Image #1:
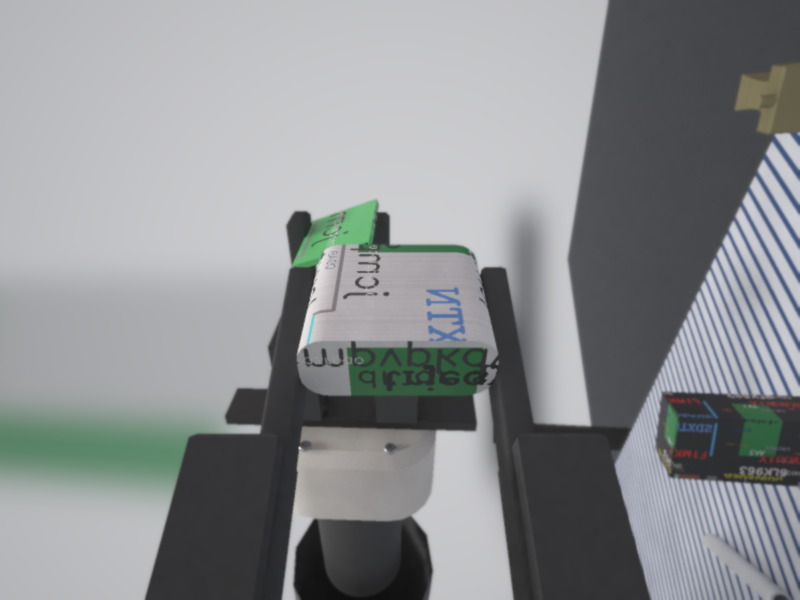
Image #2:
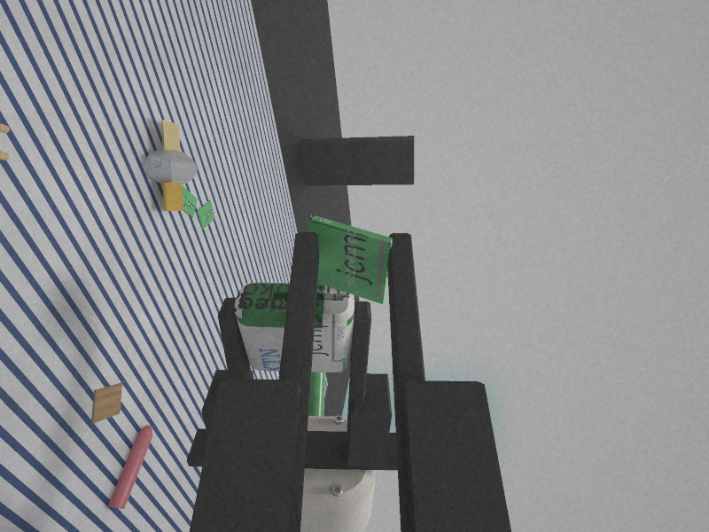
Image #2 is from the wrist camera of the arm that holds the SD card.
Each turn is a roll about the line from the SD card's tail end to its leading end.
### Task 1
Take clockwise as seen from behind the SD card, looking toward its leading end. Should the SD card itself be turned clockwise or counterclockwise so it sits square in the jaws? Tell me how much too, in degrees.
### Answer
counterclockwise, 20°
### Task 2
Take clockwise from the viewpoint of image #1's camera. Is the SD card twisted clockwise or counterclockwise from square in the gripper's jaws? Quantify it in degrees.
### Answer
counterclockwise, 20°
